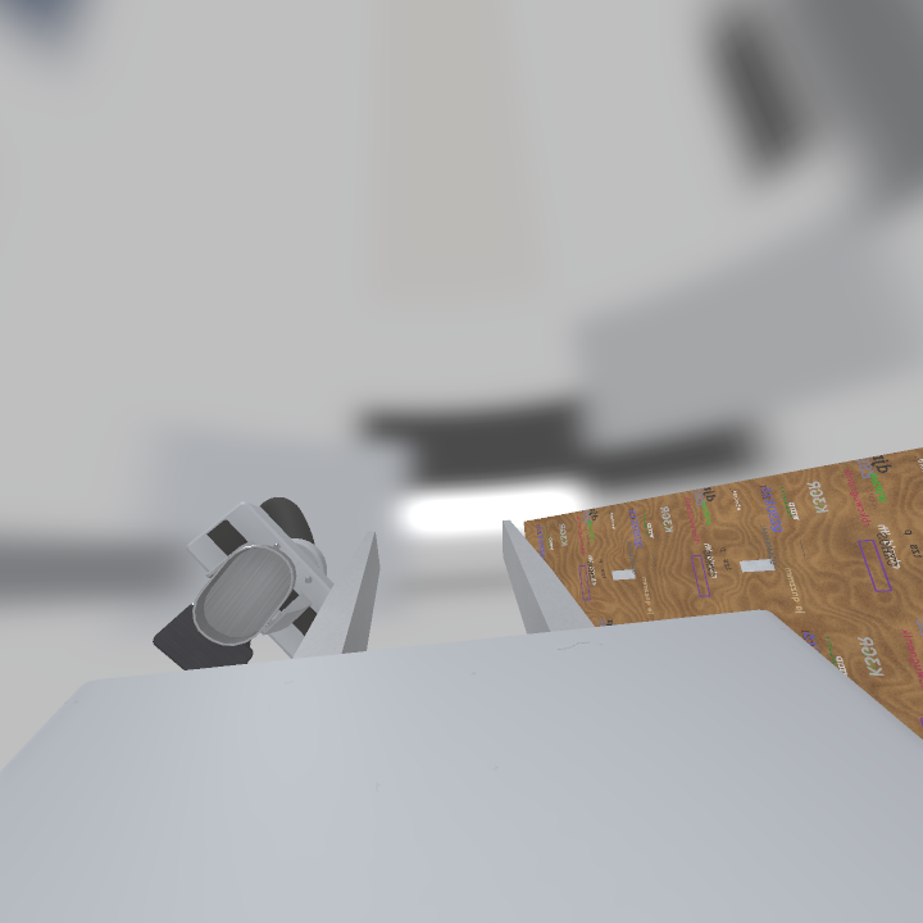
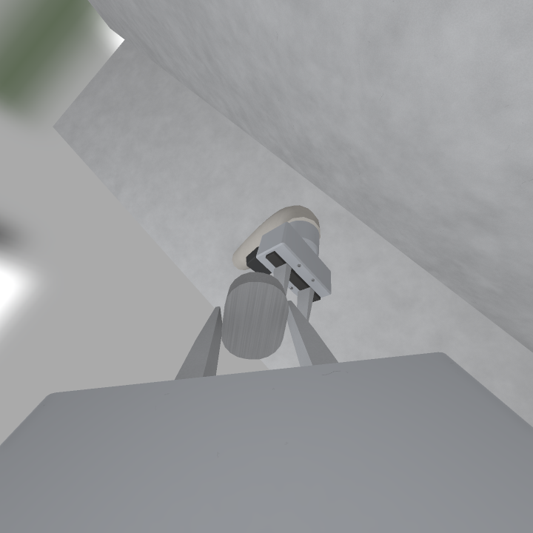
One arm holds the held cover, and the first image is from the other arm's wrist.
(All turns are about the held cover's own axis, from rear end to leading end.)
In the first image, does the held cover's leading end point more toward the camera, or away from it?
Toward

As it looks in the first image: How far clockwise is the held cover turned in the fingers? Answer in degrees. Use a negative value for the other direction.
-12

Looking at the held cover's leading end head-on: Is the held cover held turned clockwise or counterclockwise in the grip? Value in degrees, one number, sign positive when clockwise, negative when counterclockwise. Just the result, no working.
-12

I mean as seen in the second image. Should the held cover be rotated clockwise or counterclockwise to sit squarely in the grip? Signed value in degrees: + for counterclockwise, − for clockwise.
12

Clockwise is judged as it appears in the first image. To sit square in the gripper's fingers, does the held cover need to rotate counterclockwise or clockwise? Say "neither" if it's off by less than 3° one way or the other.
Clockwise
